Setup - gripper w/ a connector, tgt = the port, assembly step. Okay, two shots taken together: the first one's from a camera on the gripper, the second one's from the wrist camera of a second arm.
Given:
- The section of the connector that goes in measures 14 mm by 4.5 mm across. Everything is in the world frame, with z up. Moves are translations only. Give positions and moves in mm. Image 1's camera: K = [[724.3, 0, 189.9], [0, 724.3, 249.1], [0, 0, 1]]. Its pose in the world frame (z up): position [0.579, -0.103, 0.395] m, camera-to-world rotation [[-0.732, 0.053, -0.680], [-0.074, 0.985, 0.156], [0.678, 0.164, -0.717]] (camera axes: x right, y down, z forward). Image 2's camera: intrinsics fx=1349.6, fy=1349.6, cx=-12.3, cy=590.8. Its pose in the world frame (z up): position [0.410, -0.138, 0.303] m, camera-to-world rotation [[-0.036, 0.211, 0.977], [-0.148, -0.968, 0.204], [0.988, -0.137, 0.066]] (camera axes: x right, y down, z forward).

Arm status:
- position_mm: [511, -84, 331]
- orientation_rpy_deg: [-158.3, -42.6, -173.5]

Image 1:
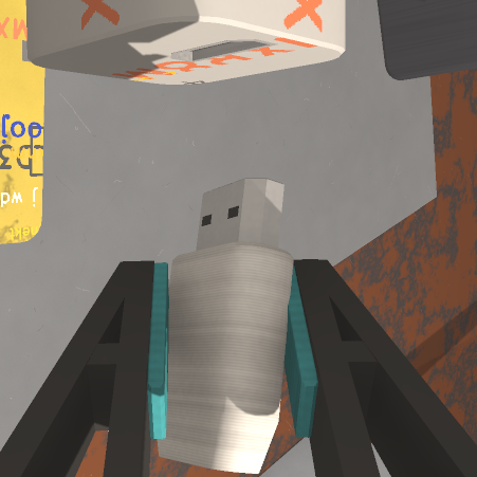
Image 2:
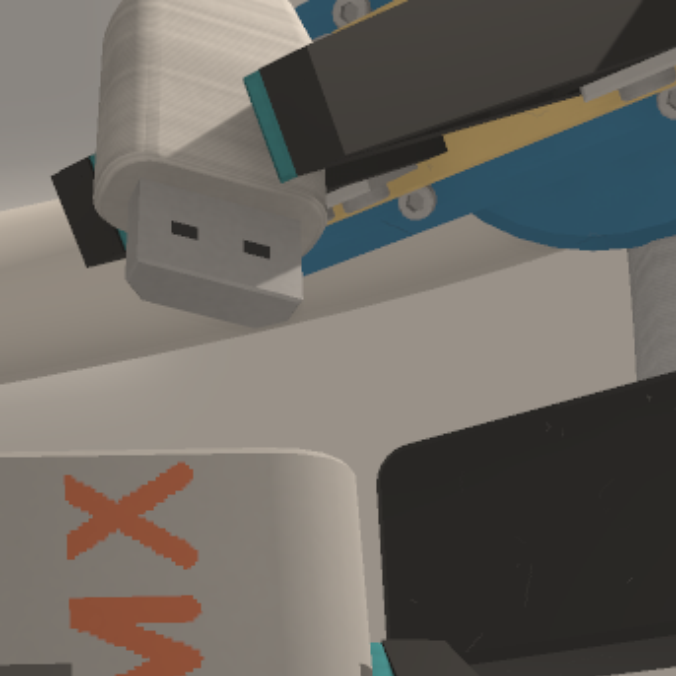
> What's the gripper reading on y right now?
-84 mm
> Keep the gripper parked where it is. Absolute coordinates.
[511, -84, 331]
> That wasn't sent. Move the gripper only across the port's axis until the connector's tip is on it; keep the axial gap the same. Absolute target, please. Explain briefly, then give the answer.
Now at [511, -84, 331]
Move by [-2, 1, -6]
x: 511 - 2 = 509
y: -84 + 1 = -83
z: 331 - 6 = 325
Final answer: [509, -83, 325]
